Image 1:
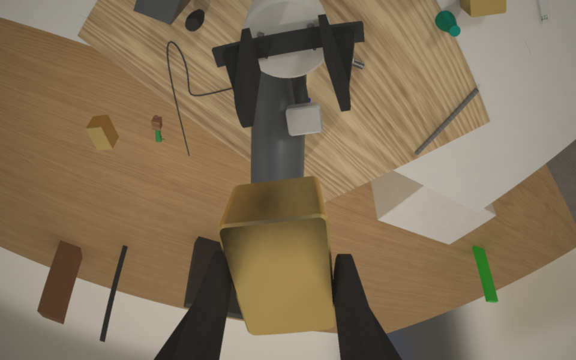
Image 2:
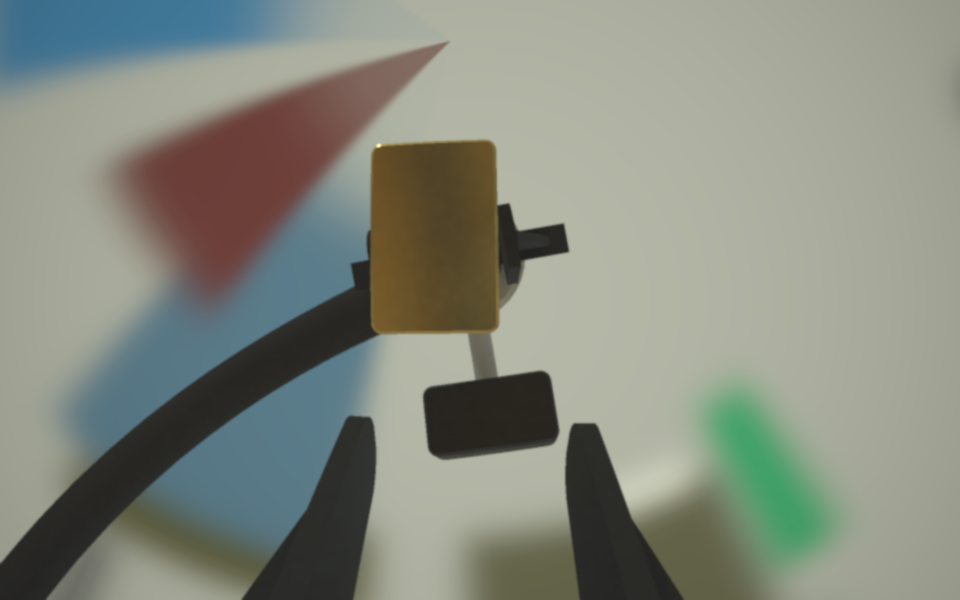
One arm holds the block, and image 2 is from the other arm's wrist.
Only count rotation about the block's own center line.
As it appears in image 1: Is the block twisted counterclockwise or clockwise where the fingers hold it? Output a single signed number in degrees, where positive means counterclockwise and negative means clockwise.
+9

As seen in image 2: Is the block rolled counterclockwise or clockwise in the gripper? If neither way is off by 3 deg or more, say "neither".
Clockwise

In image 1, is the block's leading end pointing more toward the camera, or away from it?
Away

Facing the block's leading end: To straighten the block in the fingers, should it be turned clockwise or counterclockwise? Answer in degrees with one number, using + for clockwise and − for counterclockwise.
-9

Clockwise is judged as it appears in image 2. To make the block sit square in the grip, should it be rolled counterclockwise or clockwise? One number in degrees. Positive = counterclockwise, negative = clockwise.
+9

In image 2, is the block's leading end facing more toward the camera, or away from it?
Toward
